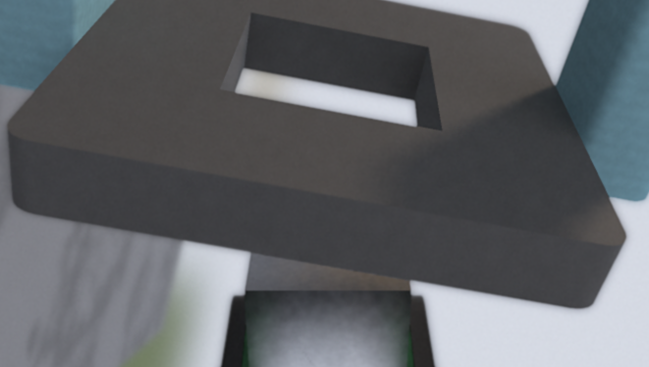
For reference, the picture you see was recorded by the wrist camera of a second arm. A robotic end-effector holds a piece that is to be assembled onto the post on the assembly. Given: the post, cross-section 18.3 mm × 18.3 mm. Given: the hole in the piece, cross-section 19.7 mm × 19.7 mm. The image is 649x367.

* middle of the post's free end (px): [327, 245]
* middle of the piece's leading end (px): [324, 125]
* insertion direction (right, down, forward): [0.00, 0.87, 0.50]
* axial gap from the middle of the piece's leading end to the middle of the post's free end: 17.4 mm
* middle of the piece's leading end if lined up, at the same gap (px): [327, 109]
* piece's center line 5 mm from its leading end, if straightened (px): [324, 78]
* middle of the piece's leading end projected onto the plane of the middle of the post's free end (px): [325, 265]
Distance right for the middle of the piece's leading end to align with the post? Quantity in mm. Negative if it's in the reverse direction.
0.3
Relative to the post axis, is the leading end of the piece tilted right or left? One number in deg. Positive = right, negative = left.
-10
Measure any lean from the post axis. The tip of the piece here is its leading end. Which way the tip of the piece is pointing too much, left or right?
It points too much to the left.
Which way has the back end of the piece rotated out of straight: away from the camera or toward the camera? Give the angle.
Toward the camera, 5°
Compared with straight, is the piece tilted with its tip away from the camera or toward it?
It's tilted with its tip away from the camera.
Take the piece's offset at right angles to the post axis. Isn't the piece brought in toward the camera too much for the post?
Yes
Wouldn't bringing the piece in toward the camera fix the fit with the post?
No
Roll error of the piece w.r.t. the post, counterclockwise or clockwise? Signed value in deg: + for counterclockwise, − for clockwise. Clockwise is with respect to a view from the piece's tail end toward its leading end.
-3
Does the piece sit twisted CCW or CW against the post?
It sits twisted 3° CW.
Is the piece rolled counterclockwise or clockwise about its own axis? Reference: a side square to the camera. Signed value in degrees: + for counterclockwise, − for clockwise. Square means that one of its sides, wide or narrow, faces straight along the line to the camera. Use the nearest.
2
